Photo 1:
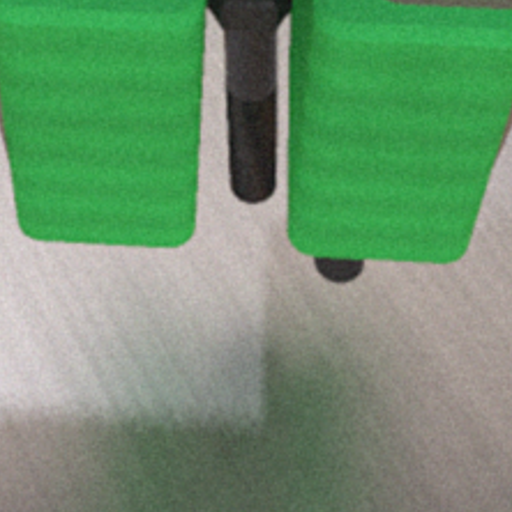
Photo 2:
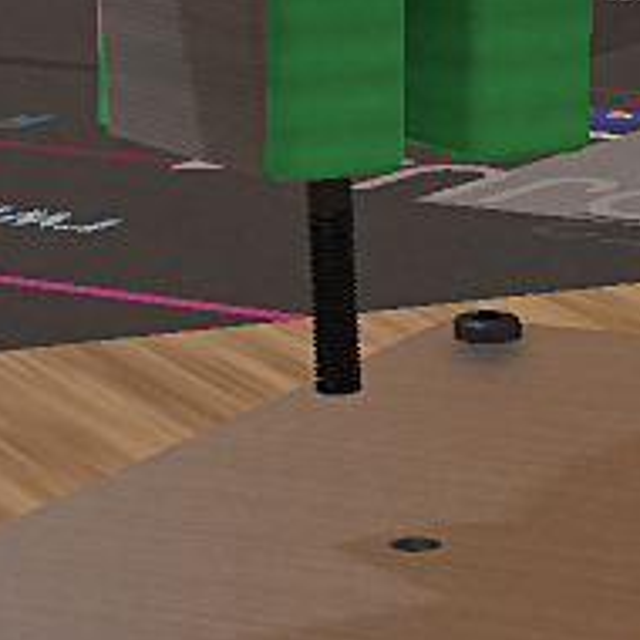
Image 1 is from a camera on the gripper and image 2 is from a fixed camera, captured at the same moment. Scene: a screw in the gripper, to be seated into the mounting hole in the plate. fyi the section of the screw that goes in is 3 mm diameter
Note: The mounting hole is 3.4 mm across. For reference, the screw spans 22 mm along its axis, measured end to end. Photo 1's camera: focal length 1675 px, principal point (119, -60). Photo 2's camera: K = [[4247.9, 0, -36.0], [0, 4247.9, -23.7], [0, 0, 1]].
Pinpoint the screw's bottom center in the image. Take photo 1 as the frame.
(253, 184)
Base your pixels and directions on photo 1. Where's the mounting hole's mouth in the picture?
(339, 260)
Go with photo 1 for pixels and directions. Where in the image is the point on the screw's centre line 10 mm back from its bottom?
(251, 95)
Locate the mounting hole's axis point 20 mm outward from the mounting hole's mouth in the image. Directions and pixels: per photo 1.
(361, 96)
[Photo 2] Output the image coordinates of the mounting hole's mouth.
(414, 544)
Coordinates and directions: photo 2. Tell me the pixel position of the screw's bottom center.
(338, 390)
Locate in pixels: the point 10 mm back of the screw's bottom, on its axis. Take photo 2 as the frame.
(331, 233)
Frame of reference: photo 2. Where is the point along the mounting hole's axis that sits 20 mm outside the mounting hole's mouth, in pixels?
(409, 234)
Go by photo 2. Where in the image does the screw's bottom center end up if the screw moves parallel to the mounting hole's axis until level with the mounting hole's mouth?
(342, 561)
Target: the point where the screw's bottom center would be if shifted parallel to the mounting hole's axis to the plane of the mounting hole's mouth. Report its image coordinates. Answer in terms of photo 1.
(249, 267)
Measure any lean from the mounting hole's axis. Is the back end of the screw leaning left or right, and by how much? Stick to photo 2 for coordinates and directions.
Left, 1.6°
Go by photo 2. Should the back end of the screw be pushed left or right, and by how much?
Right, 1.6°
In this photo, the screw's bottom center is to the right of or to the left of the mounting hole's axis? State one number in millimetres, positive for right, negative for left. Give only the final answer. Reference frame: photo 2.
-5
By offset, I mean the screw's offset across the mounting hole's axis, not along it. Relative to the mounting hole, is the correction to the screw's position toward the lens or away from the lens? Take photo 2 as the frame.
Away from the lens
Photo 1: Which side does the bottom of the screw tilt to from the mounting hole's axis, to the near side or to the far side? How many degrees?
0.1° to the far side
